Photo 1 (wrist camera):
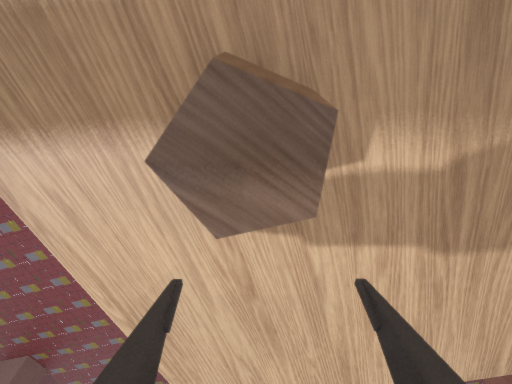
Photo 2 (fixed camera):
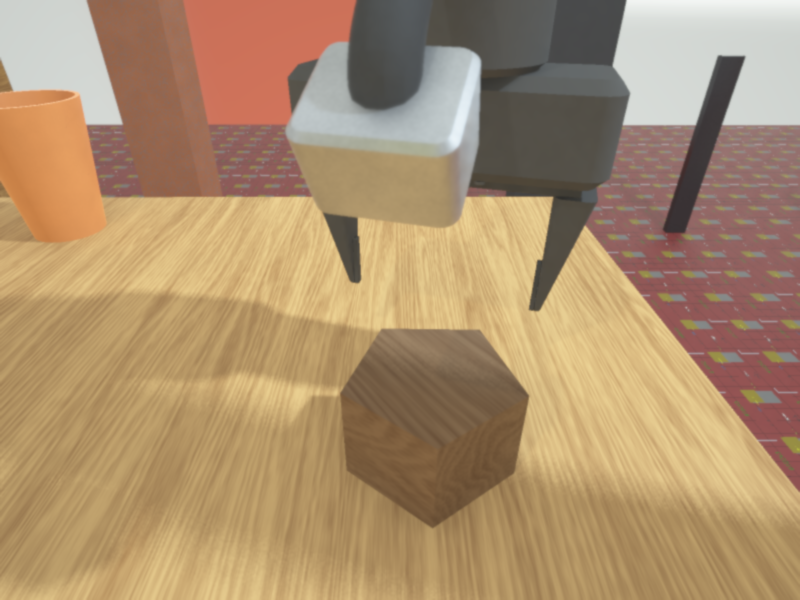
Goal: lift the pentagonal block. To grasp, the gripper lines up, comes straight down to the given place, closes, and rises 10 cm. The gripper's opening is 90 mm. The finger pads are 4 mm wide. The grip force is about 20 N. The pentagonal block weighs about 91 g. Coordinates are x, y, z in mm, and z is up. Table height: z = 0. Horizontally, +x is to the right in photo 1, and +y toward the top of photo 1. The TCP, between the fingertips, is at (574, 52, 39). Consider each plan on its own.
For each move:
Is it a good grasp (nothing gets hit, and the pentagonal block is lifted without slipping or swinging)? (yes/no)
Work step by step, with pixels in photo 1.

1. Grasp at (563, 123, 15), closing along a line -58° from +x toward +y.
Open fingertips: (184, 39) and (290, 202)
Their height above the table: 15 mm
Way in: clear.
The fingers overlap it by 30 mm from their tips.
Width at the pads: 65 mm
Once gripped, the pads press on it about 20° from head-on.
Weight: about 91 g
Center of mass: (246, 145), 2 mm horizontally from the middle of where it's gripped
The pads can hold that.
Answer: yes

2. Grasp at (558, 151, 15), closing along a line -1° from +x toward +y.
Open fingertips: (123, 65) and (340, 68)
Their height above the table: 15 mm
Way in: clear.
The fingers overlap it by 30 mm from their tips.
They meet a corner or a slope.
That's too steep for friction to hold.
Answer: no

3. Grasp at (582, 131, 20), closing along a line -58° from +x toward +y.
Open fingertips: (231, 14) and (331, 194)
Their height above the table: 20 mm
Way in: clear.
The fingers overlap it by 25 mm from their tips.
They meet a corner or a slope.
That's too steep for friction to hold.
Answer: no

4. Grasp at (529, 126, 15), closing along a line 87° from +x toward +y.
Open fingertips: (181, 209) and (160, 10)
Their height above the table: 15 mm
Way in: clear.
The fingers overlap it by 30 mm from their tips.
They meet a corner or a slope.
That's too steep for friction to hold.
Answer: no

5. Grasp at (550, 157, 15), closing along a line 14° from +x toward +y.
Open fingertips: (111, 80) and (324, 19)
Their height above the table: 15 mm
Way in: clear.
The fingers overlap it by 30 mm from their tips.
They meet a corner or a slope.
That's too steep for friction to hold.
Answer: no
